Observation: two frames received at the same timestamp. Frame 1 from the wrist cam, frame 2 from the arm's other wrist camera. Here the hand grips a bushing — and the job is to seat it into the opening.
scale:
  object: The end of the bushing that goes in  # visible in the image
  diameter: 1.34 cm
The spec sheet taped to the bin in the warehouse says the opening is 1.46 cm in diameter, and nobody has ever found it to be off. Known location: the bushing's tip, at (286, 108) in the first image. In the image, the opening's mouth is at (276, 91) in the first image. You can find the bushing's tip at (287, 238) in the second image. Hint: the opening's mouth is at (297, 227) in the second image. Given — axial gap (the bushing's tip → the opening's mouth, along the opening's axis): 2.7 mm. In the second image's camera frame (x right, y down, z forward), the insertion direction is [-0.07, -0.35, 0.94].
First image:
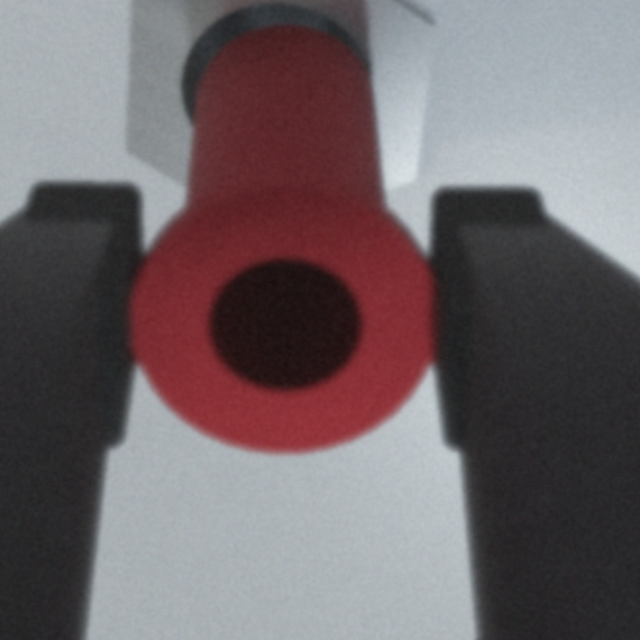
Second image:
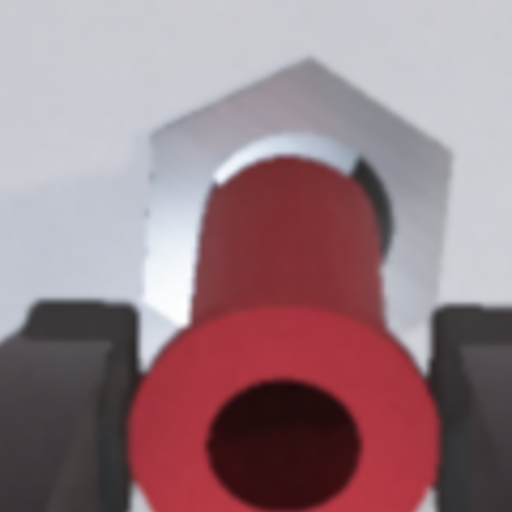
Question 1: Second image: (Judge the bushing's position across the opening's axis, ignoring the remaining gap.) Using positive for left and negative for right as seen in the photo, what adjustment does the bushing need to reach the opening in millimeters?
-0.8 mm
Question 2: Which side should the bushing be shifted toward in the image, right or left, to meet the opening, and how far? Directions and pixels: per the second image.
Right, 0.8 mm
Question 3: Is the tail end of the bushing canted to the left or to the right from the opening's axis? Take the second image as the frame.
left
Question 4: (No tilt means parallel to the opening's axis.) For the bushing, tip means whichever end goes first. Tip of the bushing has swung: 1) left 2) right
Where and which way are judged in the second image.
2
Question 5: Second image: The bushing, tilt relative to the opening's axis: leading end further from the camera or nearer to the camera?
nearer
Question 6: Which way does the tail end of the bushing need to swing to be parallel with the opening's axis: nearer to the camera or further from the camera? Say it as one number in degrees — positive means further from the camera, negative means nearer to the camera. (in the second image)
-4
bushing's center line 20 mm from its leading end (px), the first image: (285, 234)
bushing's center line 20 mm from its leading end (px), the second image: (285, 359)
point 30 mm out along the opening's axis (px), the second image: (323, 383)
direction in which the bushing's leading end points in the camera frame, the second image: [-0.01, -0.41, 0.91]
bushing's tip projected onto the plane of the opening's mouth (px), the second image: (286, 227)
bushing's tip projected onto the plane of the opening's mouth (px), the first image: (288, 91)
